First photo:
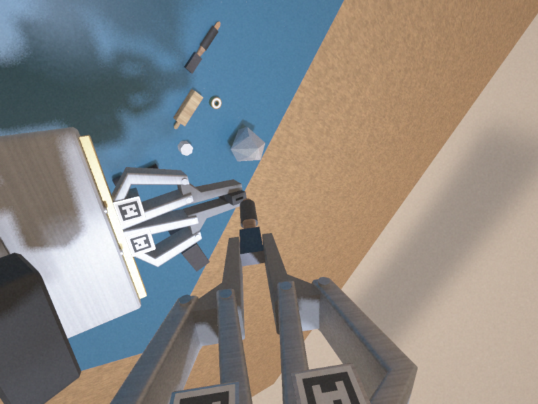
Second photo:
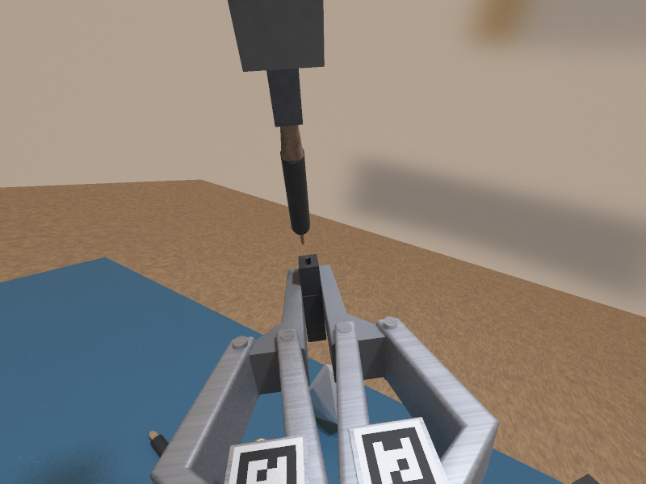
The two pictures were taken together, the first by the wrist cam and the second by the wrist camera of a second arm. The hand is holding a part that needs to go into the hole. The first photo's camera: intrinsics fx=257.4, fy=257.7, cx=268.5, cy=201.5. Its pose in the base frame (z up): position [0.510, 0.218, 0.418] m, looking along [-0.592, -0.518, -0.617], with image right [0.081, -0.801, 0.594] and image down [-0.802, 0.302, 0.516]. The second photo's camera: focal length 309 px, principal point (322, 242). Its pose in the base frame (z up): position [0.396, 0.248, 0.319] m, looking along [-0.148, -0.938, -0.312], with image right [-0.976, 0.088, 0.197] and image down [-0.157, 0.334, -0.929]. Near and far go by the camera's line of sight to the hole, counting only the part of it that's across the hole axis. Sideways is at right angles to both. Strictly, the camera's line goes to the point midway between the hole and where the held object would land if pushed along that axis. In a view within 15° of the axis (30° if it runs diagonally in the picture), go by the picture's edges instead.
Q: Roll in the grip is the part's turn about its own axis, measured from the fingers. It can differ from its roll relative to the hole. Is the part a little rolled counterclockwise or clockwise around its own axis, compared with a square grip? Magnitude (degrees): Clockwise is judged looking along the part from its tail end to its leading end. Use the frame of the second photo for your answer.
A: Unclear from this view: somewhere between 22° clockwise and 9° counterclockwise. A closer look or another angle would help.
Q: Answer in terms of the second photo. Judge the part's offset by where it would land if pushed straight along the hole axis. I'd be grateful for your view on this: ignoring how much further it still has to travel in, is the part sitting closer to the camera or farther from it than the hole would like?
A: farther
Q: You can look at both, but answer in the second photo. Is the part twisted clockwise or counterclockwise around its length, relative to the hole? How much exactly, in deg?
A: Can't tell exactly from this view: probably between 5° clockwise and 26° counterclockwise. A closer look or another angle would help.
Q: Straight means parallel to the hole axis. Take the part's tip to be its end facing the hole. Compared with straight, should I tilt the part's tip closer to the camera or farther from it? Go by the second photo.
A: Closer to the camera.
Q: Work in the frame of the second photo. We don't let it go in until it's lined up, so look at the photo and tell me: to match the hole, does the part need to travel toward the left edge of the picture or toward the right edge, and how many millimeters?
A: Toward the right edge, 1.4 mm
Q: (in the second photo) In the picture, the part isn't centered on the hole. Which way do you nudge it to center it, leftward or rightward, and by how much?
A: Rightward, 1.4 mm
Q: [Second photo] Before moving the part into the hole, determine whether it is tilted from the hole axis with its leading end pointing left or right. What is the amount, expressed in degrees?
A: 0°
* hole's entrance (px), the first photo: (239, 198)
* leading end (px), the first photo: (246, 198)
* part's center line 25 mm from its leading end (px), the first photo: (248, 211)
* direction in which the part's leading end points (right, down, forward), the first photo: [-0.12, -0.39, 0.91]
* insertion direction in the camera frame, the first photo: [-0.59, -0.27, 0.76]
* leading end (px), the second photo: (302, 242)
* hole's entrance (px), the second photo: (308, 260)
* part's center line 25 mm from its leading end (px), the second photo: (297, 198)
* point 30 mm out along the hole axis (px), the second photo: (300, 191)
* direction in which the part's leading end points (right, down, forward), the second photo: [0.03, 0.65, 0.76]
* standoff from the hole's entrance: 7.8 mm
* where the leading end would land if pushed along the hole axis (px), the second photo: (304, 259)
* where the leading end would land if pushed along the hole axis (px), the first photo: (241, 196)
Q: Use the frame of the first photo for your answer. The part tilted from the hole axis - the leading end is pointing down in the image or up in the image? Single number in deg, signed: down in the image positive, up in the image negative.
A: -19
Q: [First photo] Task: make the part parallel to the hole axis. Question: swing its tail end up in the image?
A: yes
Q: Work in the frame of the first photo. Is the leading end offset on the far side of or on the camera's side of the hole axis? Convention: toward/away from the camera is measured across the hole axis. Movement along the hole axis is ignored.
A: far side
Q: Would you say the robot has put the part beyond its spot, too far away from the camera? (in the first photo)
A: Yes
